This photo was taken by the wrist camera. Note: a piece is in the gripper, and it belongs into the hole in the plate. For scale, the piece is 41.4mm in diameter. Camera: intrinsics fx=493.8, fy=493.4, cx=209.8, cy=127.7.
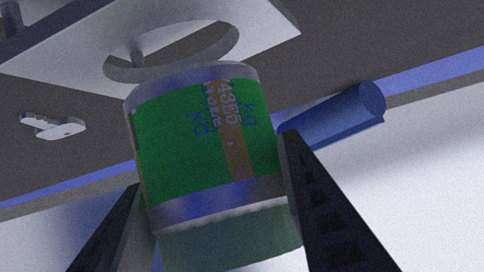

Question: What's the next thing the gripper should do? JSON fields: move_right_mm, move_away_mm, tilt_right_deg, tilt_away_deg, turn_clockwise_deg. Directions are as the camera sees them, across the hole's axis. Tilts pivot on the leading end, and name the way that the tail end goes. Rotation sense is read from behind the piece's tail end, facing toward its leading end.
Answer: {"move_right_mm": -2.2, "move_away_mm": -0.8, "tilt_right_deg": 2, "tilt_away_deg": -1, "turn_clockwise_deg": 0}
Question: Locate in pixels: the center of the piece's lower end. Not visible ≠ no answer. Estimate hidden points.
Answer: [189, 85]
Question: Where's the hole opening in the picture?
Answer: [172, 55]
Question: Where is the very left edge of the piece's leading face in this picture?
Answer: [129, 101]
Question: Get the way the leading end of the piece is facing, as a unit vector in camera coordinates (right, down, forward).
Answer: [-0.25, -0.95, 0.20]
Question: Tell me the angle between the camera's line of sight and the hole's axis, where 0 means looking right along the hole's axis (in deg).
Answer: 69 degrees
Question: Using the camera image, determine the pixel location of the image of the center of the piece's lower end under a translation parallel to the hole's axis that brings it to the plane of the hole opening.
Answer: [179, 54]
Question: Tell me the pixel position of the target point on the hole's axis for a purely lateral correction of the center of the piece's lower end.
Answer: [181, 87]
